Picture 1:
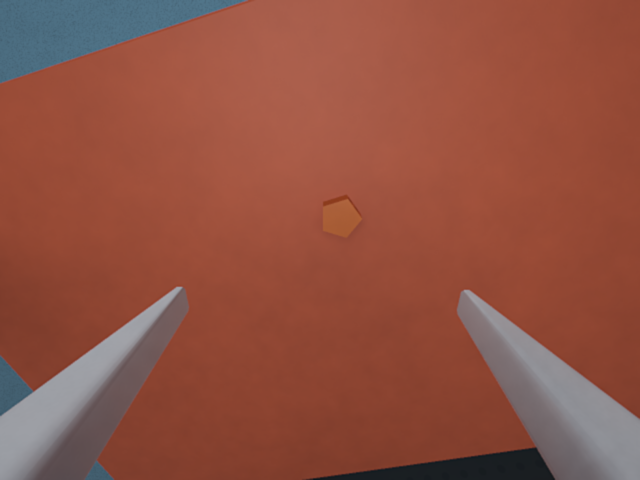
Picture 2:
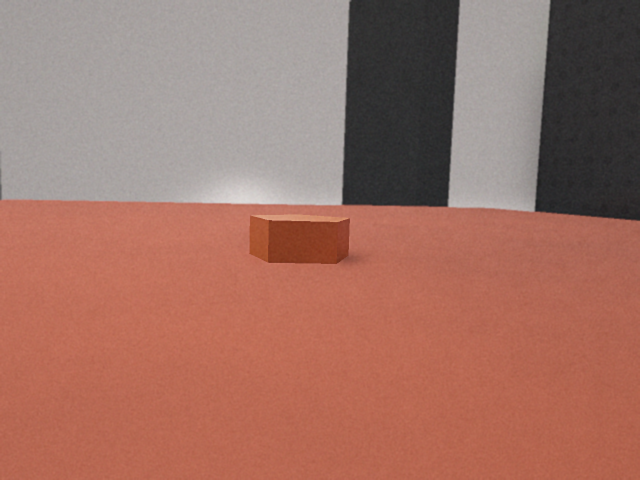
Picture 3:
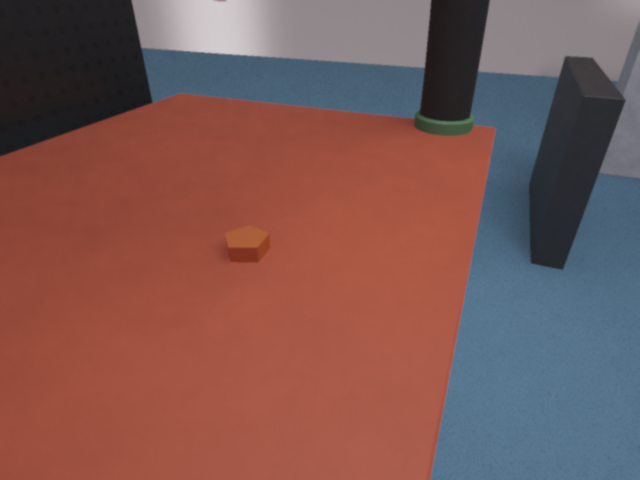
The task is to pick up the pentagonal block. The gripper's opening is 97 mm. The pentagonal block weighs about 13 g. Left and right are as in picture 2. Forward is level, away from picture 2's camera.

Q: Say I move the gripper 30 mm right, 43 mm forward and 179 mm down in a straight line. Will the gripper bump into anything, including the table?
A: No
